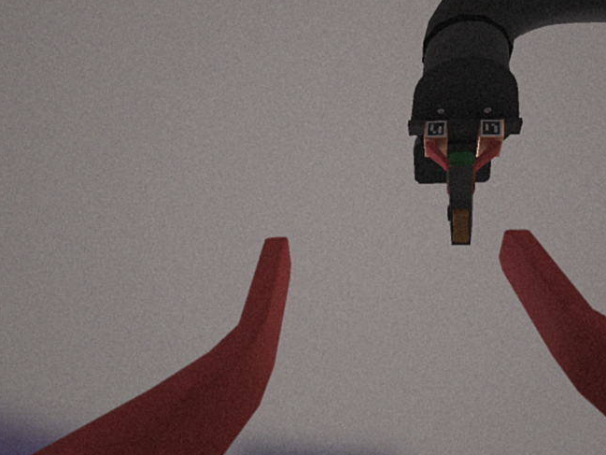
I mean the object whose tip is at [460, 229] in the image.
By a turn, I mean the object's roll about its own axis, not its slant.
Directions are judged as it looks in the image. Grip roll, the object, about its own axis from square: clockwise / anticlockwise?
anticlockwise
